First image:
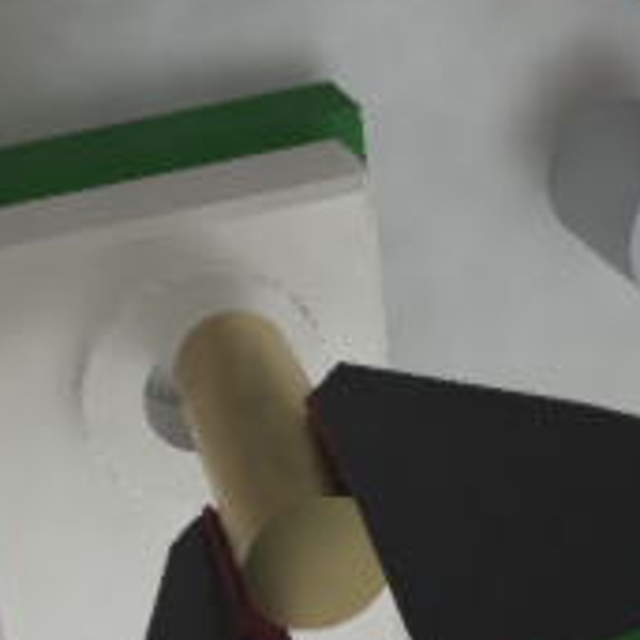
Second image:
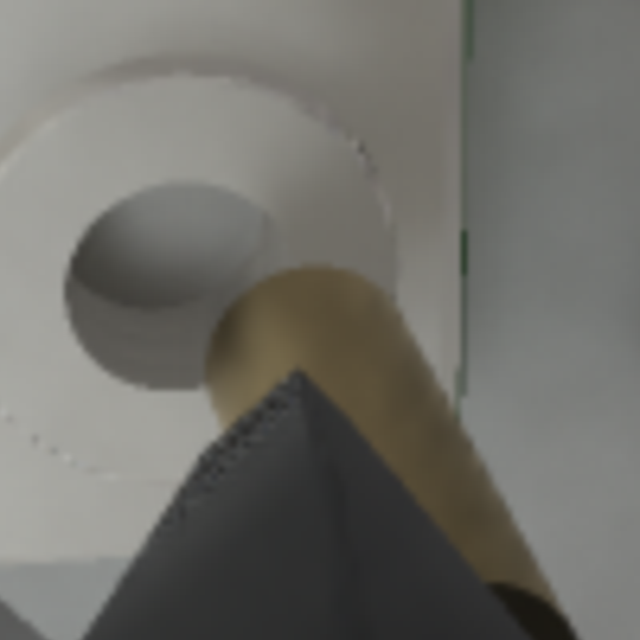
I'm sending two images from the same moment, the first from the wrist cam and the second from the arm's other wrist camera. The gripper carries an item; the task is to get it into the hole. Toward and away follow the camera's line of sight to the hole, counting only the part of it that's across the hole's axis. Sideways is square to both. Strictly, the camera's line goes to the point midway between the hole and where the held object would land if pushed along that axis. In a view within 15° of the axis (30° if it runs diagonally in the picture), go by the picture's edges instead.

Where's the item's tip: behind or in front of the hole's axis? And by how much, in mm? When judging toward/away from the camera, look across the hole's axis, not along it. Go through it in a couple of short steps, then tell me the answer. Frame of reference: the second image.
The second image: tip at [308, 363], hole at [179, 288]
The first image: tip at [233, 368], hole at [208, 393]
Let g be the gap along the axis, d the offset away from the second image's camera, and s the offset to the right in the second image
s ≈ 6.1 mm
In the second image it looks 6.6 mm out along the axis: 0.44 g + 0.89 d - 0.04 s = 6.6
In the first image it looks 3.5 mm across the axis (right is positive): 1.0 d + 0.01 s = 3.5
Solving: g = 8.6 mm, d = 3.4 mm
So: behind, 3.4 mm

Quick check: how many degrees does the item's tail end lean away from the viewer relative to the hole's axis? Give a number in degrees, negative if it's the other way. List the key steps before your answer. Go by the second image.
If it were straight, the item would be seen about 29° from end-on
It's seen about 27° from end-on
Its tail end leans 29 - 27 = 2° toward the viewer, so its tip points away from the viewer
So: -2
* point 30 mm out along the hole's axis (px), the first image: [276, 534]
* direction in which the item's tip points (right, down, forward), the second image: [0.01, -0.33, 0.95]
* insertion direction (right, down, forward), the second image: [0.03, -0.37, 0.93]
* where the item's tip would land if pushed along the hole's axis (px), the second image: [286, 303]
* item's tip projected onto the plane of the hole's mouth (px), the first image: [214, 335]

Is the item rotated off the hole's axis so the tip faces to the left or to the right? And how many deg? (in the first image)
right, 2 deg

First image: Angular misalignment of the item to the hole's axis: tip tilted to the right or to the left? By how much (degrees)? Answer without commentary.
right, 2 deg
